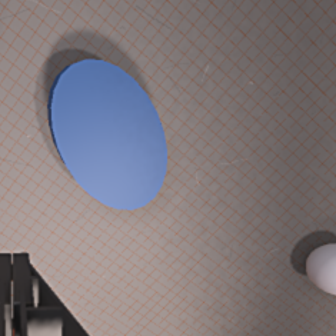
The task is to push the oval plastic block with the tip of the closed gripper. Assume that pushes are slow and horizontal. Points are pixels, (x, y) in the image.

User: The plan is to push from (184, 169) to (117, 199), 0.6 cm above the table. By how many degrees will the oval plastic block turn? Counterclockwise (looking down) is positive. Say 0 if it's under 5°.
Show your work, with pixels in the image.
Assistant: In the image, it goes mostly left.
The center of mass is at (106, 137).
The push's line passes below the center of mass.
Pushing left, below the center of mass, turns it clockwise.
Answer: -30
